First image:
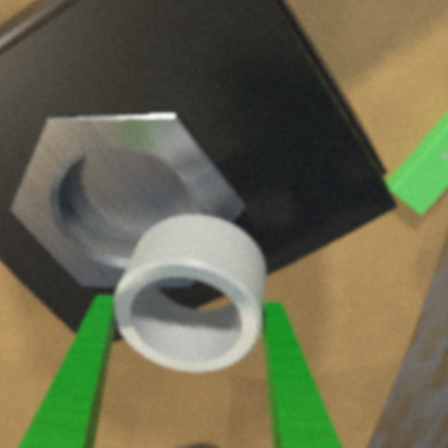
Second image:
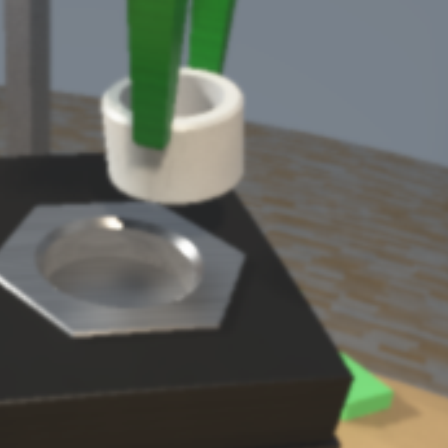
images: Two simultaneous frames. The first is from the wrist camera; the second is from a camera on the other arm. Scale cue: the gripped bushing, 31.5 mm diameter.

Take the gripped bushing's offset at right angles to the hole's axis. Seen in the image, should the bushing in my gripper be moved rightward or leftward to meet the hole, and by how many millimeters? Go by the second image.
Leftward, 10.7 mm
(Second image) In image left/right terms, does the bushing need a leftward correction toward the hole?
Yes
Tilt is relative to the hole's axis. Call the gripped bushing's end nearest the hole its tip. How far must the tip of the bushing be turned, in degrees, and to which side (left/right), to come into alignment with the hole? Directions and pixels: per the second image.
8 degrees, left
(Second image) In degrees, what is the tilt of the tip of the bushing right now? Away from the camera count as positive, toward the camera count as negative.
+5°
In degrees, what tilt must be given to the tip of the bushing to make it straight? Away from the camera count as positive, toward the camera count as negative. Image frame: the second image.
-5°
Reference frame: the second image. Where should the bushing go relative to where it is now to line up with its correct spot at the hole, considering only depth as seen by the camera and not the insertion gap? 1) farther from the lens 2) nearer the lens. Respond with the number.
2
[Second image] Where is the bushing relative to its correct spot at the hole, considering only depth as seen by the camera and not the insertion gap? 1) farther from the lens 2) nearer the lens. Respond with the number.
1
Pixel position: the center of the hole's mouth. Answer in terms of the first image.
(123, 211)
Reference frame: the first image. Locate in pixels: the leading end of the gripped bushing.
(198, 271)
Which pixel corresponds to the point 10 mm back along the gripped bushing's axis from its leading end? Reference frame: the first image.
(192, 296)
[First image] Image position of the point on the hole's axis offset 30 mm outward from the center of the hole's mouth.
(105, 289)
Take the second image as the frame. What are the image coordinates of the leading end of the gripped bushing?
(176, 167)
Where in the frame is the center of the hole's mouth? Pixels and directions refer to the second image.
(119, 259)
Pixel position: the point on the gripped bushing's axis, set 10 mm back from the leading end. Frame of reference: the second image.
(174, 130)
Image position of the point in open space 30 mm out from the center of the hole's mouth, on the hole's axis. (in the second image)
(130, 141)
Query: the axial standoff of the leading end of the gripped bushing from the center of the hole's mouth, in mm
16.7
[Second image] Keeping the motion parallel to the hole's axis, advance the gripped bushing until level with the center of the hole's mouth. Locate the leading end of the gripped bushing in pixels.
(168, 227)
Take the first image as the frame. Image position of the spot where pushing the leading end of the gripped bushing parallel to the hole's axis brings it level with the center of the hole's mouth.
(200, 230)
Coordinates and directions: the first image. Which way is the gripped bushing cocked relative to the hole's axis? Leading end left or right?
Right
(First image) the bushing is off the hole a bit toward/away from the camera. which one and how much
away, 2.8 mm
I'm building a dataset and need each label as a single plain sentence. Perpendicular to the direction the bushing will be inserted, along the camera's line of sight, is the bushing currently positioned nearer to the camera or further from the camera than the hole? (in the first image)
It is positioned further from the camera.
